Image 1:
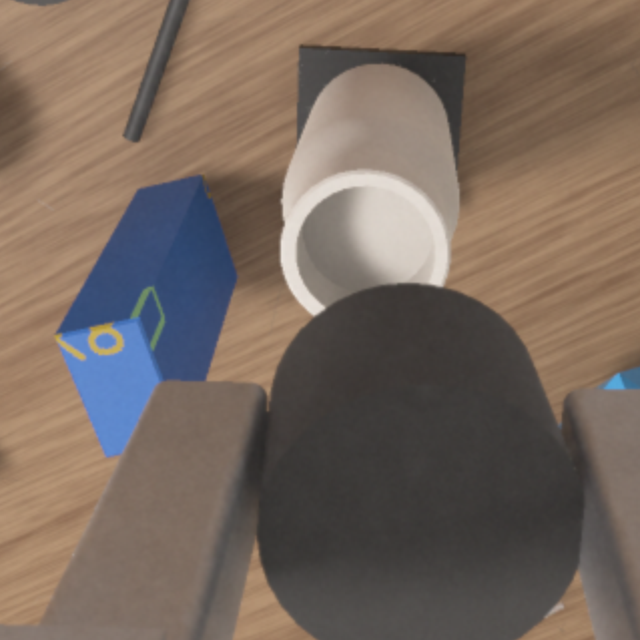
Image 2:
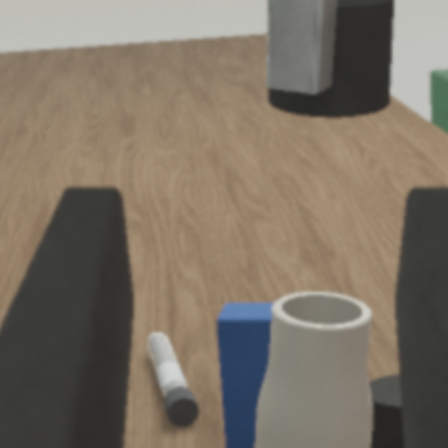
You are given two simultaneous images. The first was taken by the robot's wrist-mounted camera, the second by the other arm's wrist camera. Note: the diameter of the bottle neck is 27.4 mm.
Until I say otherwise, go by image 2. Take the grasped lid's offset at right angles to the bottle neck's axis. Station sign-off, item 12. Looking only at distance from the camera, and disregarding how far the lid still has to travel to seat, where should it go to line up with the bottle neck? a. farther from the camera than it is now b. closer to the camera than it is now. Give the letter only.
a
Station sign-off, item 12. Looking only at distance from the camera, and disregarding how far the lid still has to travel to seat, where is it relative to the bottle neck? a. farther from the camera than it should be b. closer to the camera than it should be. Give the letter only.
b
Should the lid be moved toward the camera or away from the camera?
away from the camera
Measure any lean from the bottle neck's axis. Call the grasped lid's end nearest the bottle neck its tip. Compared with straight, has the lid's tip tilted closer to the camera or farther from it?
Farther from the camera.
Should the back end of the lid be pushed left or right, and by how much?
Right, 2°
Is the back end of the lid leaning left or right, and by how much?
Left, 2°
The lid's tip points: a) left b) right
b
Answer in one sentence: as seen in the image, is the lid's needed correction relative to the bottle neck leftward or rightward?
Its needed correction is rightward.
